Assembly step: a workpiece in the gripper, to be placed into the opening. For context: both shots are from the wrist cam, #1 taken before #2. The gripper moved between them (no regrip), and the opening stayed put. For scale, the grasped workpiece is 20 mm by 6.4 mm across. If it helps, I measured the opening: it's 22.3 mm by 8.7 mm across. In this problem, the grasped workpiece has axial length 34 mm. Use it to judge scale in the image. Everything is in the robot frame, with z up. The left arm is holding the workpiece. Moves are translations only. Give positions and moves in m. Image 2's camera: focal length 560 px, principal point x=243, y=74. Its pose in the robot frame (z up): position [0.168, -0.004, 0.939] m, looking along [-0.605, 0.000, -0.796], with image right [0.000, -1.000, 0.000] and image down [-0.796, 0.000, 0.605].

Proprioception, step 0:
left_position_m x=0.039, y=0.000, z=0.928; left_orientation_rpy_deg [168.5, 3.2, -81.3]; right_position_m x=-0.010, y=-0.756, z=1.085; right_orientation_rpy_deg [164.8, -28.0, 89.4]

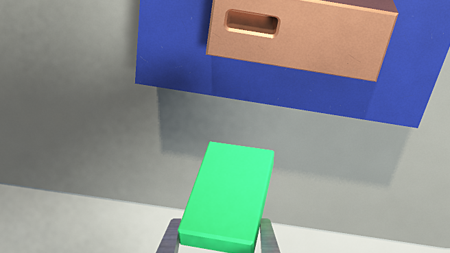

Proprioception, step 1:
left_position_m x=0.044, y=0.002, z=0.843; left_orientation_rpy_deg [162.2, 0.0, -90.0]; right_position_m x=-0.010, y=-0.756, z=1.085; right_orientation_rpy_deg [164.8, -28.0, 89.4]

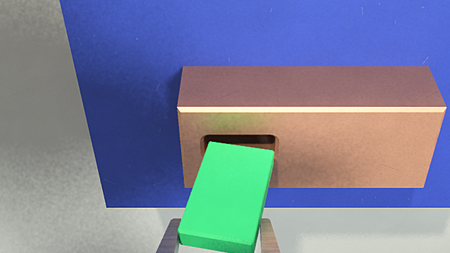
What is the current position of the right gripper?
x=-0.010, y=-0.756, z=1.085

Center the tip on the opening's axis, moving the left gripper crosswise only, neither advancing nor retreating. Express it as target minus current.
x=-0.002, y=0.001, z=0.000

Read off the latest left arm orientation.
[162.2, 0.0, -90.0]
